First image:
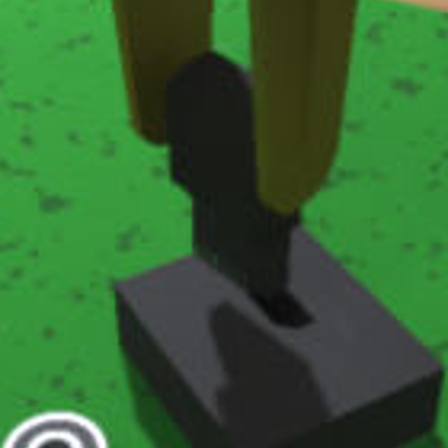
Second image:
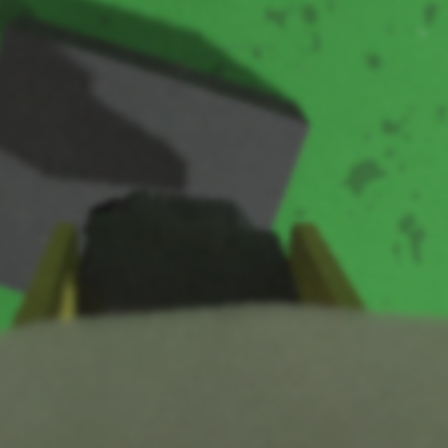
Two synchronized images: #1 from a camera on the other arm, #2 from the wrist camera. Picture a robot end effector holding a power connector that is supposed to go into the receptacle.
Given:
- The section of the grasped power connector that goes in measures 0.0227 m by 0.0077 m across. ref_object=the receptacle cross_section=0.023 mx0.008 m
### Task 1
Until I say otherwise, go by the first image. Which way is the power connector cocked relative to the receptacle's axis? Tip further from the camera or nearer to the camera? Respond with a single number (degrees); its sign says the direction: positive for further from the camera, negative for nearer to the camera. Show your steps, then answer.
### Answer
If it were straight, the power connector would be seen about 48° from end-on
It's seen about 48° from end-on
Its rear end leans 48 - 48 = 0°
So: 0
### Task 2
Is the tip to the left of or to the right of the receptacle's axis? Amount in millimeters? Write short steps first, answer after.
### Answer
Tip at (234, 265), receptacle at (268, 293)
Gap along the axis ≈ 8.9 mm
Pushed straight in, it lands at (234, 298)
Its miss has a component of 34.4 px to the left
Scale that way ≈ 4.97 px/mm
Offset = 34.4 / 4.97 = 6.9 mm
So: Left, 6.9 mm
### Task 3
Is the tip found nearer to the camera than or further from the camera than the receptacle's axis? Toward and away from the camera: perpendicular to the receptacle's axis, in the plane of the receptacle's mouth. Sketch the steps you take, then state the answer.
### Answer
The first image: tip at (234, 265), receptacle at (268, 293)
The second image: tip at (180, 217), receptacle at (153, 232)
Let g be the gap along the axis, d the offset away from the first image's camera, and s the offset to the right in the first image
s ≈ -6.9 mm
In the first image it looks 5.4 mm out along the axis: 0.73 g + 0.68 d + 0.01 s = 5.4
In the second image it looks 4.2 mm across the axis (right is positive): 0.66 d - 0.75 s = 4.2
Solving: g = 8.9 mm, d = -1.5 mm
So: Nearer
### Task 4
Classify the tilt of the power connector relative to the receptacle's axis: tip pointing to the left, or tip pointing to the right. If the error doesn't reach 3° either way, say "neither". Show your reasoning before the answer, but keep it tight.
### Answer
Tip at (234, 265)
30 mm back along its center line: (233, 140)
If it were straight, that would be at (233, 140)
The difference has a component of 0.0 px to the left
At about 5.55 px/mm, that's 0.0 / 5.55 = 0.0 mm
Its rear end leans asin(0.0 / 30) = 0° that way
So: neither
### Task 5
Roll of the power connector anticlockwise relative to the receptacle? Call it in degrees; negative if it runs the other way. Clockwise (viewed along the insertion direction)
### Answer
+12
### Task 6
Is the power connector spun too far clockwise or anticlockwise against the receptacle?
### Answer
anticlockwise
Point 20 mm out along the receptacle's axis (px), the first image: (270, 217)
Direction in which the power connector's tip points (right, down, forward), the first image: [0.04, 0.78, 0.63]
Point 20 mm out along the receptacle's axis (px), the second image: (153, 276)
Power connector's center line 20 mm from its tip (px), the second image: (183, 263)
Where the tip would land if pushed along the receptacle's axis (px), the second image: (179, 200)
